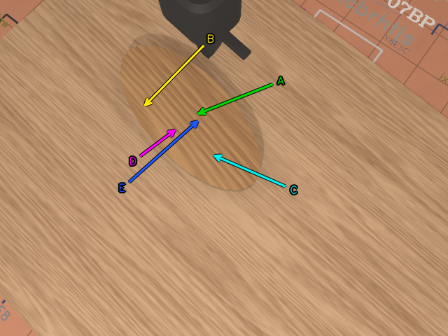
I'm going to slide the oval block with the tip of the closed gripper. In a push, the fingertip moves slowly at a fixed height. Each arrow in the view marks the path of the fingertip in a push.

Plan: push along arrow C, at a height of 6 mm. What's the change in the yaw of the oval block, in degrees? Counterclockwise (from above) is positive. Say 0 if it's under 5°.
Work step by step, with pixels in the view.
The push goes from (284, 186) to (214, 155).
In the view, it goes mostly left.
The center of mass is at (188, 116).
The push's line passes below the center of mass.
Pushing left, below the center of mass, turns it clockwise.
Answer: -11
